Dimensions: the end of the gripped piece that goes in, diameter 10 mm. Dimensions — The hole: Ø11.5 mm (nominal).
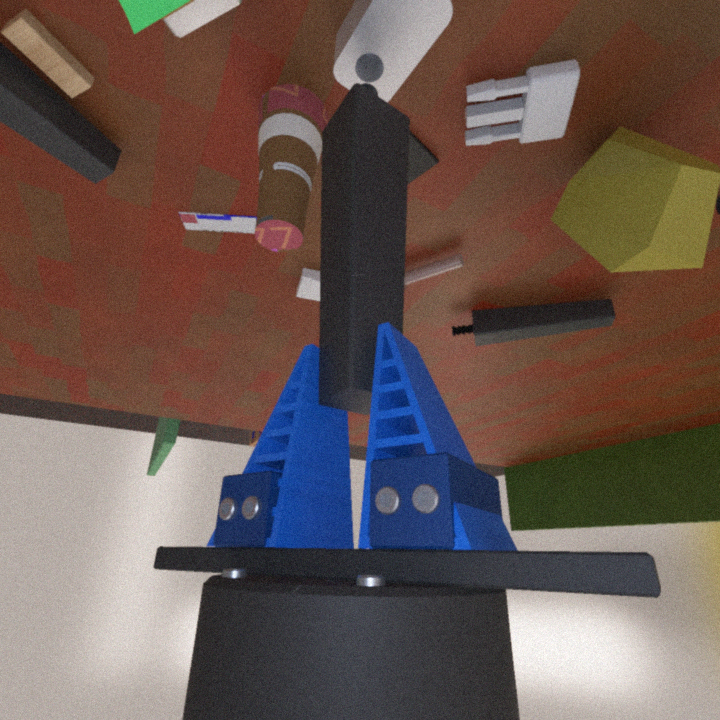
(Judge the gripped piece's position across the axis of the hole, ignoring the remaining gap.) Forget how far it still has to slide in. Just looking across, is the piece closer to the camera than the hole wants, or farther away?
farther away

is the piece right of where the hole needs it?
no

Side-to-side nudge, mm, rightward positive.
1.2 mm

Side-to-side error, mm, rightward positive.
-1.2 mm
